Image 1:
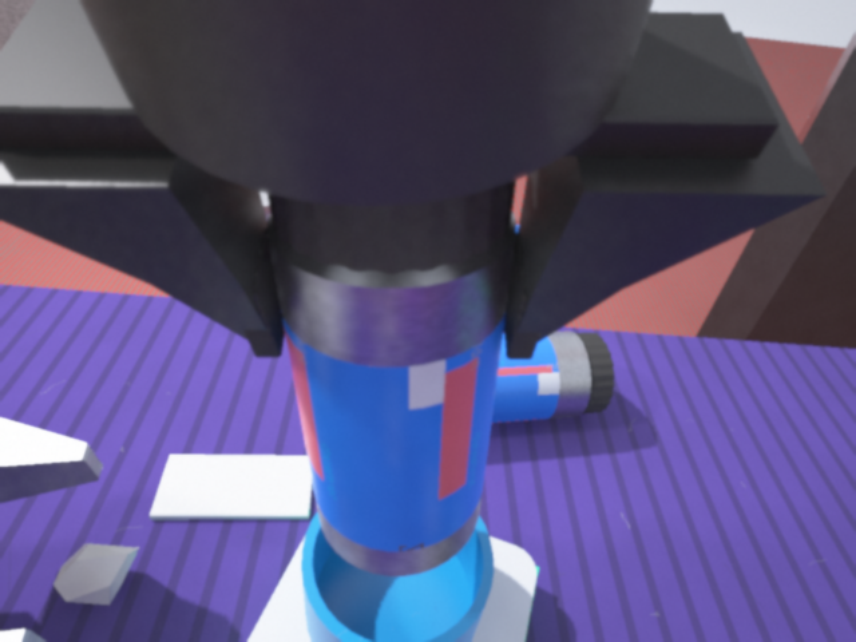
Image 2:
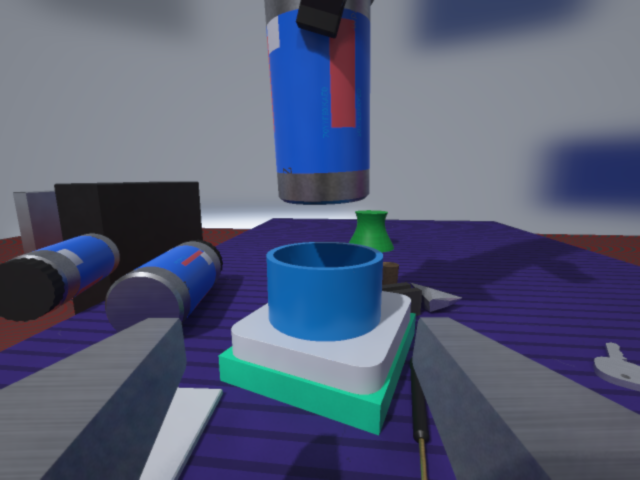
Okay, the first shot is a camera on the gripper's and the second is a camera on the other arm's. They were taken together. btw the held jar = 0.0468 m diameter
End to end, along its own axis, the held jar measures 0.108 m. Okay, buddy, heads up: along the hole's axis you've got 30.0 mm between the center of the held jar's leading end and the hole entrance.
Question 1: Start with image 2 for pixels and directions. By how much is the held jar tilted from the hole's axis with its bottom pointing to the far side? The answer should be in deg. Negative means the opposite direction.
5
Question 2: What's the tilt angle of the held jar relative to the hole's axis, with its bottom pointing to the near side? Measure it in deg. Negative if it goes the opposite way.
-5
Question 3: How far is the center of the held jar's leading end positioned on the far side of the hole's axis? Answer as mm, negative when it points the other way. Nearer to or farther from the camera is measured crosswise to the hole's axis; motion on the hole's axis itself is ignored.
-1.8
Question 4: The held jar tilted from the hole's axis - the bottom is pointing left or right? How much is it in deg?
Right, 2°
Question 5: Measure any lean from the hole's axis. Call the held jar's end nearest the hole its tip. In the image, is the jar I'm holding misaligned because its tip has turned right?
Yes
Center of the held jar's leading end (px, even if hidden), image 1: (399, 501)
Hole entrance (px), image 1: (399, 552)
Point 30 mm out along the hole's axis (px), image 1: (406, 502)
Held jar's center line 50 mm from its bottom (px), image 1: (397, 380)
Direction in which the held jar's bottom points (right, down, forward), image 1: [-0.02, 0.78, 0.63]
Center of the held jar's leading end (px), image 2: (324, 198)
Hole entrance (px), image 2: (324, 253)
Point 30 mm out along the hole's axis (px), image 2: (324, 197)
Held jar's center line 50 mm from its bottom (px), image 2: (320, 93)
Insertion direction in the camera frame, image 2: [0.00, 0.98, 0.20]
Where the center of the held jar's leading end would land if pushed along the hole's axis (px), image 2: (323, 254)
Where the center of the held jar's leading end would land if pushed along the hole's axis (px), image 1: (393, 552)
